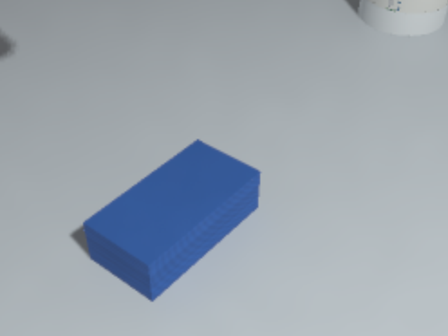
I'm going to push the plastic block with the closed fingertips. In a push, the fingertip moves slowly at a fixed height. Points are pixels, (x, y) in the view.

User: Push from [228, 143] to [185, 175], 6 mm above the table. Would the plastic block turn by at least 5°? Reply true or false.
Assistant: true

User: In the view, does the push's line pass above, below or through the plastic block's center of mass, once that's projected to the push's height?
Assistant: Above it

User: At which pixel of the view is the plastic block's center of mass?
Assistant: [176, 214]
